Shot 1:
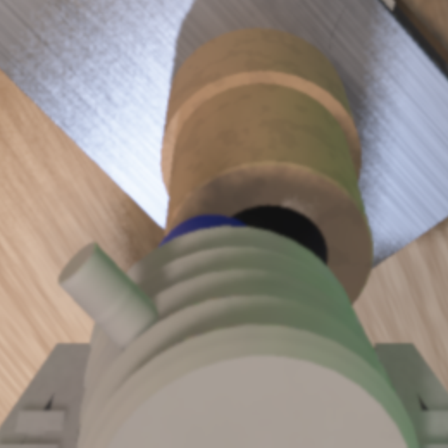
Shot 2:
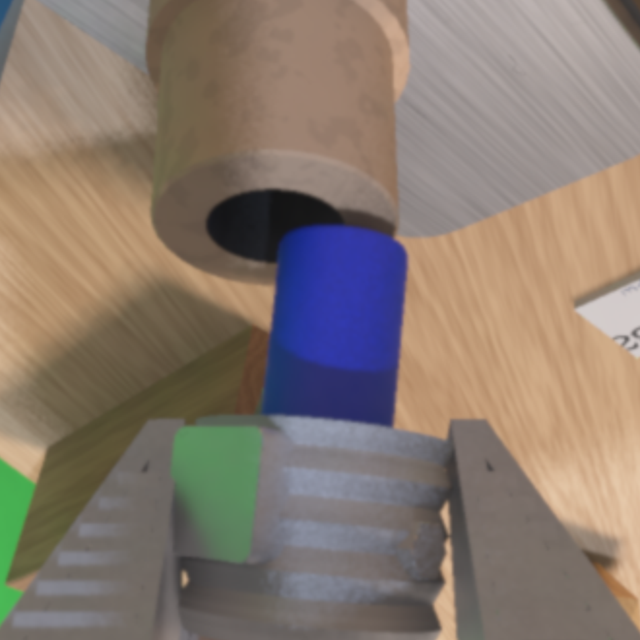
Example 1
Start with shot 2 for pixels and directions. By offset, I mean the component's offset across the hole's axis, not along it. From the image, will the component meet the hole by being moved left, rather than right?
Yes
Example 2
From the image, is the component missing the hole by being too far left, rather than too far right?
No
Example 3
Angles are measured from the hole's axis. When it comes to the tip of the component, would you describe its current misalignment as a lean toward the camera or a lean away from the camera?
Toward
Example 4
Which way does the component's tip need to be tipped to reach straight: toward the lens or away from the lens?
Away from the lens, by 13°.
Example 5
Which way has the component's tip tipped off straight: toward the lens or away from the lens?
Toward the lens, by 13°.
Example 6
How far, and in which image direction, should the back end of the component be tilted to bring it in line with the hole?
6° to the right
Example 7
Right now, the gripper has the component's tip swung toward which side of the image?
Right
